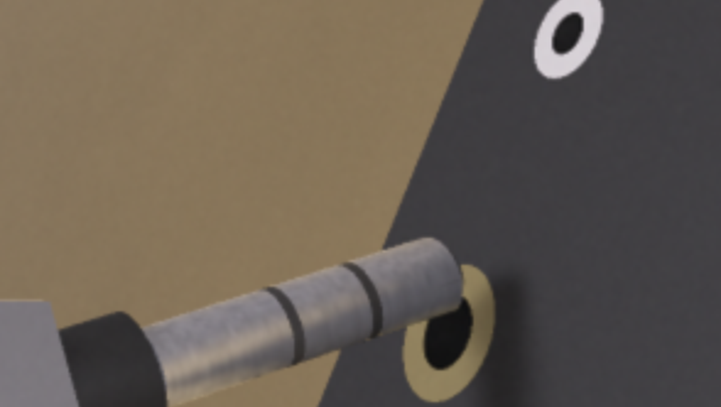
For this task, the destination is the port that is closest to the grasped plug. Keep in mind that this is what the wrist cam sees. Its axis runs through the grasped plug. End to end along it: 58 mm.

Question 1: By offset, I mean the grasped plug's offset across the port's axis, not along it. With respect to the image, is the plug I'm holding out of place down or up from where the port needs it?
up
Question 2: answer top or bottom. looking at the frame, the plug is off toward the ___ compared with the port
top
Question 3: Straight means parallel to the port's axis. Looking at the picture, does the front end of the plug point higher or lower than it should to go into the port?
higher
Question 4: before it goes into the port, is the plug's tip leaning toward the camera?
no
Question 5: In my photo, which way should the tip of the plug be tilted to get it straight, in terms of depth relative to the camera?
Toward the camera
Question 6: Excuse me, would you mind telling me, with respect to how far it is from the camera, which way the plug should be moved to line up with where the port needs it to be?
Farther from the camera
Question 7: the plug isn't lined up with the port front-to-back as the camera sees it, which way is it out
forward, toward the camera
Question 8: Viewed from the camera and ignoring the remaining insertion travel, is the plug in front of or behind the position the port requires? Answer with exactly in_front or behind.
in_front
